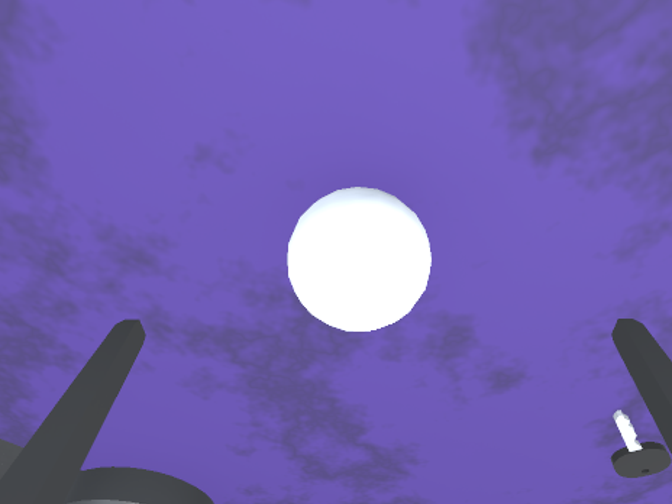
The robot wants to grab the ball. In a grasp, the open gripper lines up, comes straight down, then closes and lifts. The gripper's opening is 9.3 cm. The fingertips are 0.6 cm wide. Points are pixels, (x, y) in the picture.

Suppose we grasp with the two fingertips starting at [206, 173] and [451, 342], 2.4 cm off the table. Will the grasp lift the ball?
Yes
